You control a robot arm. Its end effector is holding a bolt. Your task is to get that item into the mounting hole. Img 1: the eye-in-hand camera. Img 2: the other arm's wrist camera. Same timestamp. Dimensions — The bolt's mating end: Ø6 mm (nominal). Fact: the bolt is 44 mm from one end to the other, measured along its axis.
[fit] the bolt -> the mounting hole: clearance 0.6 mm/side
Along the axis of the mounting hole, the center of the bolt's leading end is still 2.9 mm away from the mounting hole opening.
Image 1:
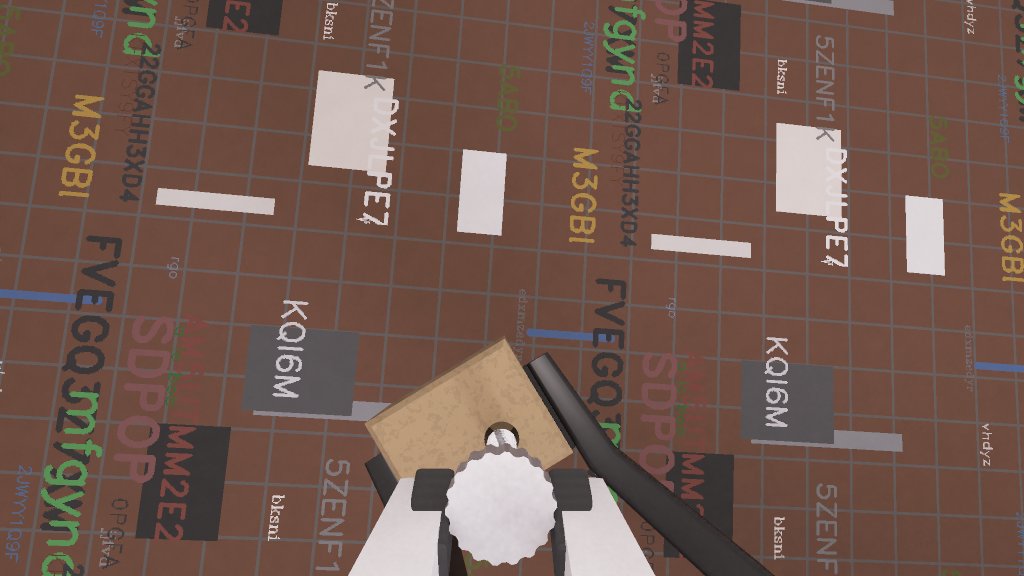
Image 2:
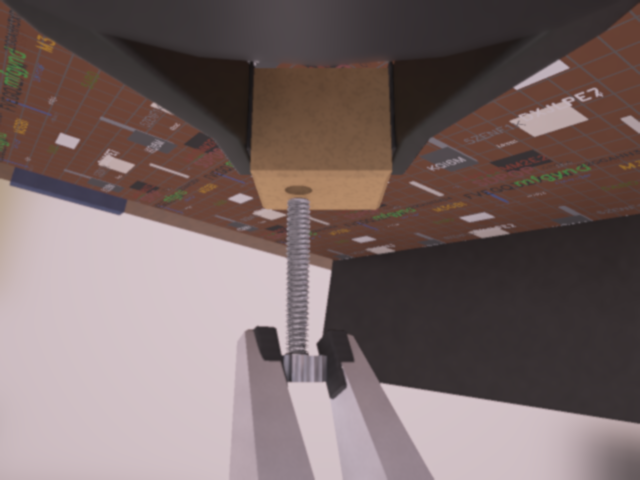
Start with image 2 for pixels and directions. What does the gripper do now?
It's lined up and straight, so guide it straight in.
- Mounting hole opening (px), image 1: [501, 439]
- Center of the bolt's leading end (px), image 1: [501, 443]
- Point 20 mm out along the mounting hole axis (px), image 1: [501, 461]
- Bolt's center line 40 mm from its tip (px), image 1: [501, 499]
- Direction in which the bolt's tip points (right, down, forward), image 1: [0.00, 0.05, 1.00]
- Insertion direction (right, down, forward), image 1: [0.00, 0.05, 1.00]
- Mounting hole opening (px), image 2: [298, 190]
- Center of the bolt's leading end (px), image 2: [298, 200]
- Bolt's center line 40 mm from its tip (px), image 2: [296, 363]
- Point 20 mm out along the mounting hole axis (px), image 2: [297, 267]
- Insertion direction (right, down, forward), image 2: [0.00, -0.96, 0.27]
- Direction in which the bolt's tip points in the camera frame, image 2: [0.00, -0.97, 0.26]
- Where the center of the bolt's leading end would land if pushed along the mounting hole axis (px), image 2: [298, 190]
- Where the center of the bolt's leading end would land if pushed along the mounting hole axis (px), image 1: [501, 440]
